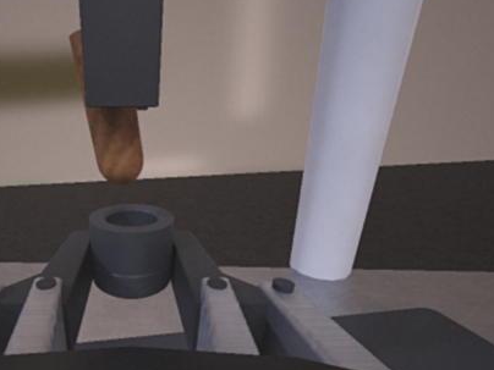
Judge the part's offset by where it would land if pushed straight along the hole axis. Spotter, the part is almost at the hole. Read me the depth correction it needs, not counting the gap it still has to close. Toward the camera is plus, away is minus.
-3 mm
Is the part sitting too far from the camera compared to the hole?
No
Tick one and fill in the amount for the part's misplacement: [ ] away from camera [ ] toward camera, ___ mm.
Toward camera, 3 mm
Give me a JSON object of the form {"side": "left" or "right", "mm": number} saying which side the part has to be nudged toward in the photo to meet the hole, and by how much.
{"side": "right", "mm": 2}
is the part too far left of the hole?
yes
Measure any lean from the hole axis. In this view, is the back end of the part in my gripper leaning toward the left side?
Yes
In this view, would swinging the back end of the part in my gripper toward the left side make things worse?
Yes
